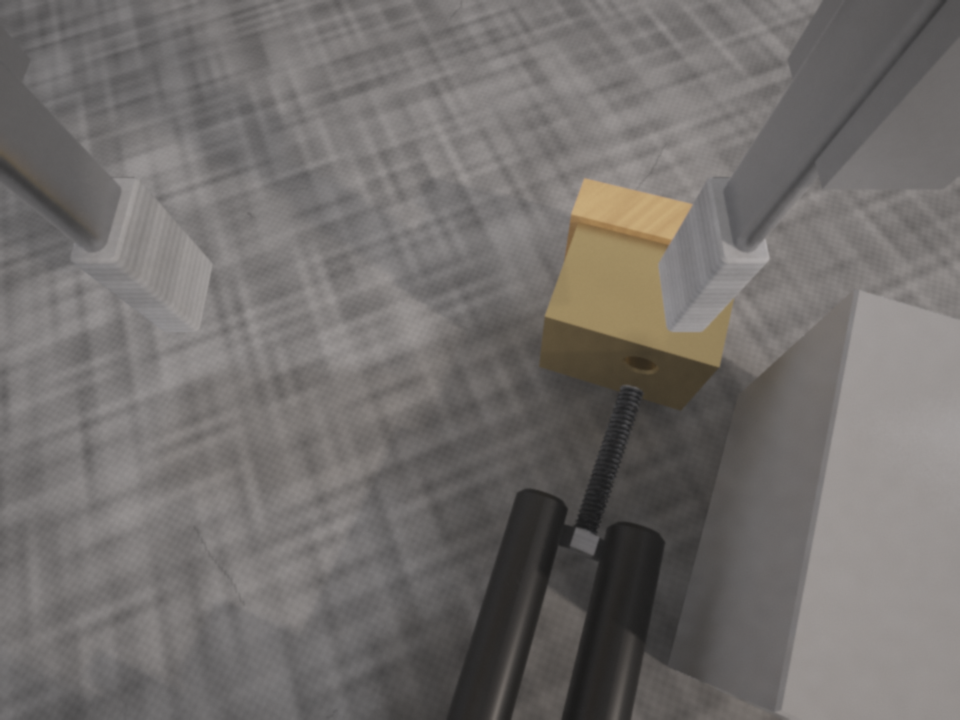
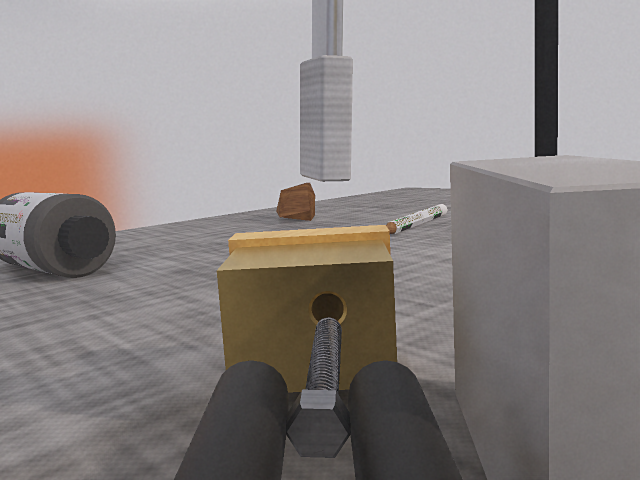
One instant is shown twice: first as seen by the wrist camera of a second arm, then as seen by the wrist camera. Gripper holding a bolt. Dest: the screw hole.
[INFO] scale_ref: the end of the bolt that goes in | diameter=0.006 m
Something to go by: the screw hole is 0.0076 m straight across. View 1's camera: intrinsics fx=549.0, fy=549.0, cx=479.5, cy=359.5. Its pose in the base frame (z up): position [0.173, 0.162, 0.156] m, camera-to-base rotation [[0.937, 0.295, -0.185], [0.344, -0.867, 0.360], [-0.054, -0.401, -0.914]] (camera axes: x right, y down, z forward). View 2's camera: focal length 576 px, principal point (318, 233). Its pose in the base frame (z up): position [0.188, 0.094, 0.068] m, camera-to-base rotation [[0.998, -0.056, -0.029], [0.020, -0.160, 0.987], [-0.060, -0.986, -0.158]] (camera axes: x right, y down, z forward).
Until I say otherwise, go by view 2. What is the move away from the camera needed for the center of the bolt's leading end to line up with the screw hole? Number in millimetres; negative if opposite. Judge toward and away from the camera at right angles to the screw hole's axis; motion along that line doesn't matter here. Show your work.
View 2: leading end at (328, 329), screw hole at (327, 309)
View 1: leading end at (632, 389), screw hole at (639, 365)
Let g be the gap along the axis, d the offset away from view 2's camera, and s the offset to the right in view 2
s ≈ 0.3 mm
In view 2 it looks 4.3 mm out along the axis: 0.29 g + 0.96 d = 4.3
In view 1 it looks 6.2 mm out along the axis: 0.9 g + 0.43 d + 0.07 s = 6.2
Solving: g = 5.5 mm, d = 2.8 mm
Final answer: -2.8
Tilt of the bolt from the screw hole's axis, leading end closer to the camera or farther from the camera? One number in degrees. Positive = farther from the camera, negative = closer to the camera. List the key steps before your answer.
If it were straight, the bolt would be seen about 19° from end-on
It's seen about 22° from end-on
Its rear end leans 22 - 19 = 3° farther from the camera, so its leading end points closer to the camera
Final answer: -3
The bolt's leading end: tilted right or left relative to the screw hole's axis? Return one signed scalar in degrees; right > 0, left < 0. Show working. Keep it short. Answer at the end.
Leading end at (328, 329)
30 mm back along its center line: (321, 395)
If it were straight, that would be at (328, 385)
The difference has a component of 6.9 px left
At about 5.78 px/mm, that's 6.9 / 5.78 = 1.2 mm
Its rear end leans asin(1.2 / 30) = 2° that way, so its leading end points right
Final answer: +2
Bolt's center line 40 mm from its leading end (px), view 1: (579, 547)
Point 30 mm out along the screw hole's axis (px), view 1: (608, 480)
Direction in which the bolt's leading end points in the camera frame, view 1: [0.38, -0.88, 0.29]
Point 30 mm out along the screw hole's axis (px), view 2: (327, 358)
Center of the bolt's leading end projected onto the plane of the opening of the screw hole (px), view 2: (328, 321)
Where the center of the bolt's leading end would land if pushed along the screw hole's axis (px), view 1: (637, 370)
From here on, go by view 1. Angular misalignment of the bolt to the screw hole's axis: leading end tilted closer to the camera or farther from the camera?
Closer
